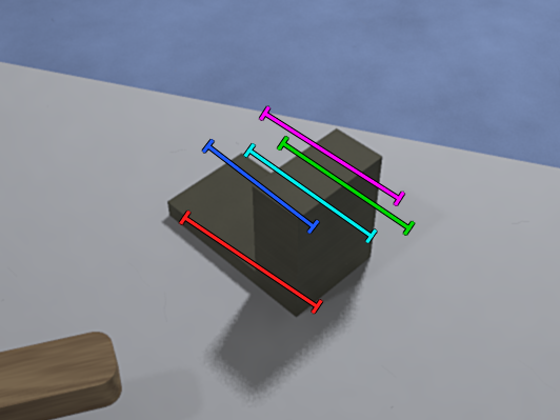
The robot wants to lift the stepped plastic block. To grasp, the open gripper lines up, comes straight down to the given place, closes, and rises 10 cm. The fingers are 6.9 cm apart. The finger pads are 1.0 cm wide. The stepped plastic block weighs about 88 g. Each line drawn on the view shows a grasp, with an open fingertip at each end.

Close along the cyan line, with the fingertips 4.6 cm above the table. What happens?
It's held firmly, and lifts cleanly.
